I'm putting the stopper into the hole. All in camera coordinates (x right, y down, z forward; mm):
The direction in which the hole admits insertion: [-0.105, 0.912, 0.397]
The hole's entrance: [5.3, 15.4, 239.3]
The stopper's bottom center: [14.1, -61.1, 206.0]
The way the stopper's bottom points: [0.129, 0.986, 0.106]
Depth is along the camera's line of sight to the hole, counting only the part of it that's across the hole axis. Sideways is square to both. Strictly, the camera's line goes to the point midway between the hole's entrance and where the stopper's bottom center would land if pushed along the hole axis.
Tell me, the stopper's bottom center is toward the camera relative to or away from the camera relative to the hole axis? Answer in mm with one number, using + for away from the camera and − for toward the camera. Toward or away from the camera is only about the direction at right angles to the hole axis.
0.0

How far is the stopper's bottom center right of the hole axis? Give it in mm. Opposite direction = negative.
0.0

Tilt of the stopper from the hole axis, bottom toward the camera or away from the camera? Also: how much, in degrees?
17° toward

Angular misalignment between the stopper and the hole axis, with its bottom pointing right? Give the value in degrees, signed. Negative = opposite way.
14
